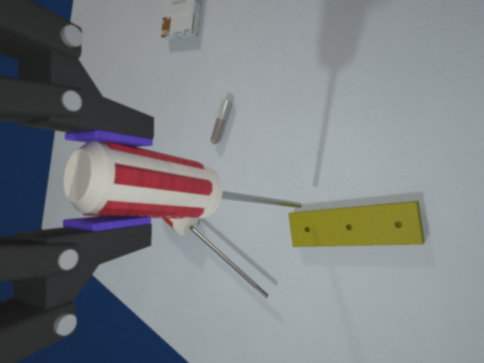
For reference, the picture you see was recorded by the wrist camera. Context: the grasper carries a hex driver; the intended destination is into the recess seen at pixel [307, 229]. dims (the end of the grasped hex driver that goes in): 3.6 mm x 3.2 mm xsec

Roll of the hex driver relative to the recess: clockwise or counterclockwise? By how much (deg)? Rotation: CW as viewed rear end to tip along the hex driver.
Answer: Unclear from this view: somewhere between 36 degrees clockwise and 10 degrees counterclockwise. A closer look or another angle would help.
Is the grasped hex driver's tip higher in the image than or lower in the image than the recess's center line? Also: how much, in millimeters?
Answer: higher, 15.9 mm
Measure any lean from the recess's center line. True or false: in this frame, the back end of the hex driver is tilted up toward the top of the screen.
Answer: True
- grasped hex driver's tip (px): (299, 205)
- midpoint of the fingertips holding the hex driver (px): (137, 181)
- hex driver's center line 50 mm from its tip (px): (254, 199)
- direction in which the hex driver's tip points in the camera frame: [0.59, 0.12, 0.80]
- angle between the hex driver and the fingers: 10 degrees
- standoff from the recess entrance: 9.7 mm
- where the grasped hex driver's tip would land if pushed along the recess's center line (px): (306, 204)
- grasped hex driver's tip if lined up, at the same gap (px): (300, 231)
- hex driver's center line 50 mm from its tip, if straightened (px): (255, 212)
